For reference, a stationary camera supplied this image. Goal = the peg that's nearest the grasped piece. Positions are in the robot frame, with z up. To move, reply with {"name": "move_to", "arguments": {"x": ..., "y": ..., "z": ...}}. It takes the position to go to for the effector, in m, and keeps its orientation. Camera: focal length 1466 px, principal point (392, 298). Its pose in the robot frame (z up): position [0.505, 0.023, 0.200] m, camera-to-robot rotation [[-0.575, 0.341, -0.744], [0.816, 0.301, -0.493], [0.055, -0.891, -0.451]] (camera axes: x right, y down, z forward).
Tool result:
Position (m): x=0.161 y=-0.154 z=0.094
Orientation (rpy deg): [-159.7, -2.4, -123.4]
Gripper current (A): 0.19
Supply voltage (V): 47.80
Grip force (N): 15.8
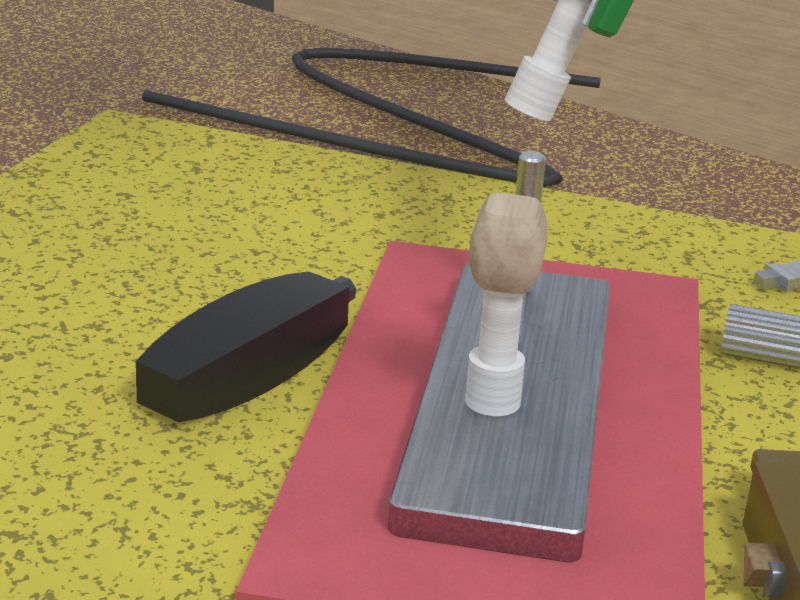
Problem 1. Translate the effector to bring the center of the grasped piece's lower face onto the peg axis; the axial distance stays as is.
{"name": "move_to", "arguments": {"x": 0.158, "y": -0.152, "z": 0.094}}
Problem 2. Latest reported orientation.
[-159.7, -2.4, -123.4]
